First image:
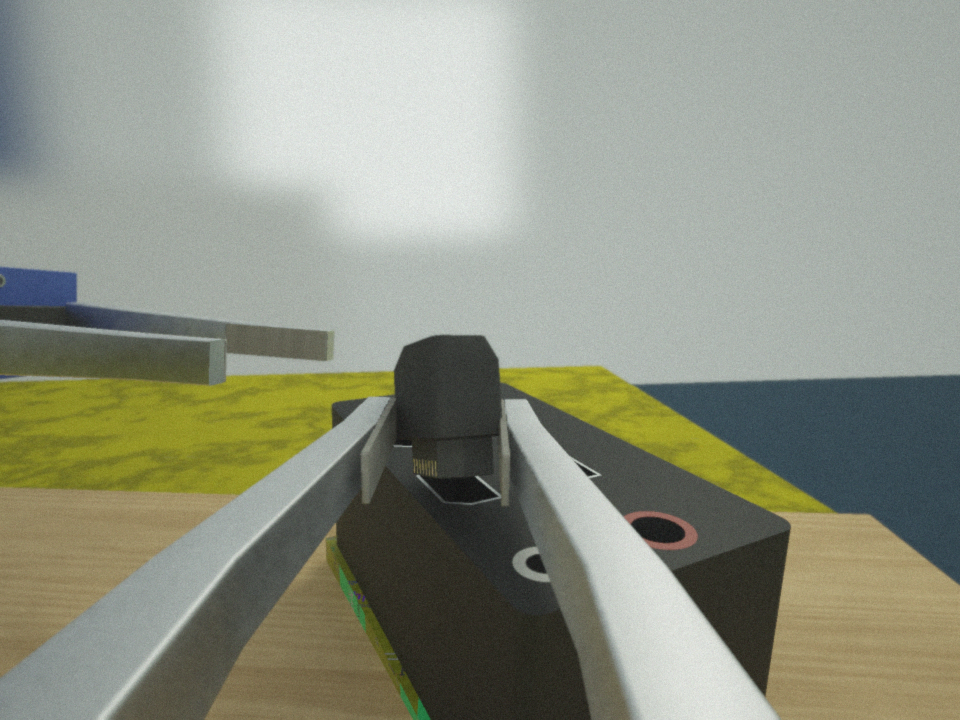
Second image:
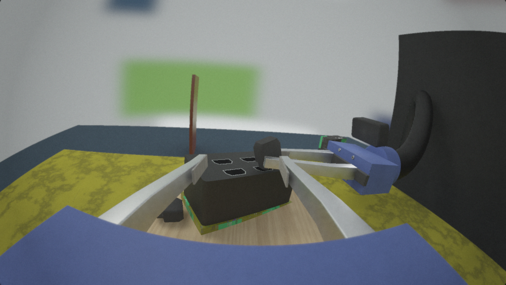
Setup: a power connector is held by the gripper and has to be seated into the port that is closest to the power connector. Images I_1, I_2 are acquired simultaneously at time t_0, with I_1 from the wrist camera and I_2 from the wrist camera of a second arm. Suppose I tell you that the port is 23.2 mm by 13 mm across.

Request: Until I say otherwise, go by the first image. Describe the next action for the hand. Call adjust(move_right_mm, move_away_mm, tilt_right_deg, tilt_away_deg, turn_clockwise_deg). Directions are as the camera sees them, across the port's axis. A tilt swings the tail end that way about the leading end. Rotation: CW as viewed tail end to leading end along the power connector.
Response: adjust(1.5, 5.4, 4, -19, 0)
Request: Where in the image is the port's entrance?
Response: (455, 483)
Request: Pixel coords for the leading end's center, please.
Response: (449, 474)
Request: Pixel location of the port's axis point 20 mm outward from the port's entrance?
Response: (455, 409)
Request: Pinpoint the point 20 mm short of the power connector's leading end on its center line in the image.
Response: (445, 392)
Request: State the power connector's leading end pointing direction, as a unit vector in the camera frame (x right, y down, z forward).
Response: [0.06, 0.99, -0.10]
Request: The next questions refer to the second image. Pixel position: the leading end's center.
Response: (269, 165)
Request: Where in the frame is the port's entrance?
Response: (264, 168)
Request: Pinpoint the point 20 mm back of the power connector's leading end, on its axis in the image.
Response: (267, 150)
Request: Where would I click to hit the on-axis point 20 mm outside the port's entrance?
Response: (267, 152)
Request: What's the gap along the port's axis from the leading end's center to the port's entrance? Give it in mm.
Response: 5 mm
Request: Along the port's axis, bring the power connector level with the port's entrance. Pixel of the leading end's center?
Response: (268, 169)
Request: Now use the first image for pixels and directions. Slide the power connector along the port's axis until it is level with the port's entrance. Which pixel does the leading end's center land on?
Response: (449, 492)
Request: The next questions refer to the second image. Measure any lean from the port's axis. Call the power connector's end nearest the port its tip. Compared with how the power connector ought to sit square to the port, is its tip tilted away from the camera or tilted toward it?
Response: Away from the camera
